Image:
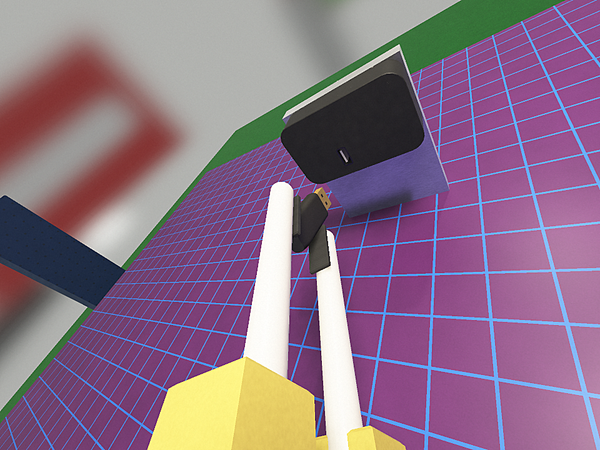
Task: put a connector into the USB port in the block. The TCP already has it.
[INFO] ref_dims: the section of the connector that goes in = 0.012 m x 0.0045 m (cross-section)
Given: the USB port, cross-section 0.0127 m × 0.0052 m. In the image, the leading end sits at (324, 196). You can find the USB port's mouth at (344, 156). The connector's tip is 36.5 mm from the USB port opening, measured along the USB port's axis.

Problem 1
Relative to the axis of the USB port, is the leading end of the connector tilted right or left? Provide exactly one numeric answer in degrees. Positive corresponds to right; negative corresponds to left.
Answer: 11
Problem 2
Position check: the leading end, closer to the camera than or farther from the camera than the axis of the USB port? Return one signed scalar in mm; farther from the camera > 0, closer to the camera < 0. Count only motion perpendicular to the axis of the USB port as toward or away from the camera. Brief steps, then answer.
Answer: Leading end at (324, 196), USB port at (344, 156)
Gap along the axis ≈ 36.5 mm
Pushed straight in, it lands at (333, 161)
Its miss has a component of 7.6 px farther from the camera
Scale that way ≈ 1.26 px/mm
Offset = 7.6 / 1.26 = 6.0 mm
=> 6.0
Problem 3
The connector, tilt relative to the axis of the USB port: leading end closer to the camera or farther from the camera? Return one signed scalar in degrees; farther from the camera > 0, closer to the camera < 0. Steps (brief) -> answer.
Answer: Leading end at (324, 196)
30 mm back along its center line: (306, 221)
If it were straight, that would be at (314, 234)
The difference has a component of 8.6 px closer to the camera
At about 1.24 px/mm, that's 8.6 / 1.24 = 6.9 mm
Its tail end leans asin(6.9 / 30) = 13° that way, so its leading end points farther from the camera
=> 13
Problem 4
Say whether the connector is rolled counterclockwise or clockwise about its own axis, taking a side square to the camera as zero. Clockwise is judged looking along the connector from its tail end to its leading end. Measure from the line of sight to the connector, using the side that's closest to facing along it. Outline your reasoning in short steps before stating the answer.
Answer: Across its leading end, its midline runs from (319, 188) to (328, 205)
Square to the camera, that would run from (316, 190) to (332, 202)
So it's rolled about 27° clockwise
=> Clockwise
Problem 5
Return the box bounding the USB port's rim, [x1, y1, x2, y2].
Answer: [336, 147, 352, 165]
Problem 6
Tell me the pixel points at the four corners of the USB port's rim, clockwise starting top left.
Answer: (336, 150), (343, 147), (352, 162), (345, 165)
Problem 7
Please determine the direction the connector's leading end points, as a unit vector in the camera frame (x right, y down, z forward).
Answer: [0.38, -0.50, 0.78]
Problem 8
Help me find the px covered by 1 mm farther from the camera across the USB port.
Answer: 1.3
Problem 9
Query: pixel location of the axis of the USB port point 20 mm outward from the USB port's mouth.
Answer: (340, 174)
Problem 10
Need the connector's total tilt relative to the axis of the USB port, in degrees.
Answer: 17°
